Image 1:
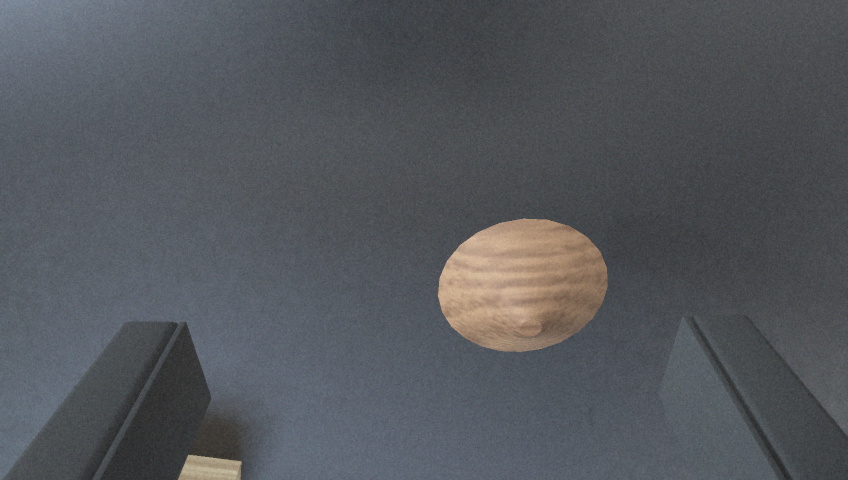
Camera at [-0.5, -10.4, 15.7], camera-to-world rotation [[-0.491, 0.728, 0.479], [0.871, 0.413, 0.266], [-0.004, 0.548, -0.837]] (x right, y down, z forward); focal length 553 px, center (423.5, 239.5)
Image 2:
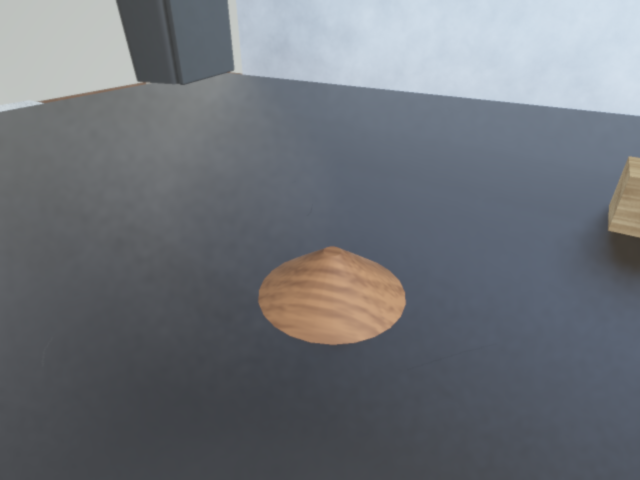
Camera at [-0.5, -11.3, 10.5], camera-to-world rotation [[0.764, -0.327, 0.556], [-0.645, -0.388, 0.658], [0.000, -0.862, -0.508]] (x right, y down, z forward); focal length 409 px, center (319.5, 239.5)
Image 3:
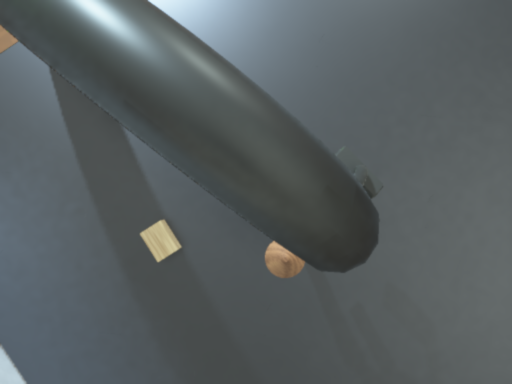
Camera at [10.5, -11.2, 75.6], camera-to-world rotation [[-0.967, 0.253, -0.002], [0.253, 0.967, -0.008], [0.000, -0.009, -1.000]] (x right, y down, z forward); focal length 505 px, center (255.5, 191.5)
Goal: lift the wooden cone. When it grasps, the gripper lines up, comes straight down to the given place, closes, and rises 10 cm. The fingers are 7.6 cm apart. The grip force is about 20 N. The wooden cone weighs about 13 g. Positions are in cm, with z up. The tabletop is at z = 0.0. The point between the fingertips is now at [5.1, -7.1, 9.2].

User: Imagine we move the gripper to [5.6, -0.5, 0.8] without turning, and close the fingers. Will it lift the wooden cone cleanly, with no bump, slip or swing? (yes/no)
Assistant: no

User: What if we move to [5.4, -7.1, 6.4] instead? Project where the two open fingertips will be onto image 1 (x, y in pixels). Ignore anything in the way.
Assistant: [243, 269] and [610, 264]

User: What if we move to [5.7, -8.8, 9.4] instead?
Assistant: [78, 350] and [562, 345]
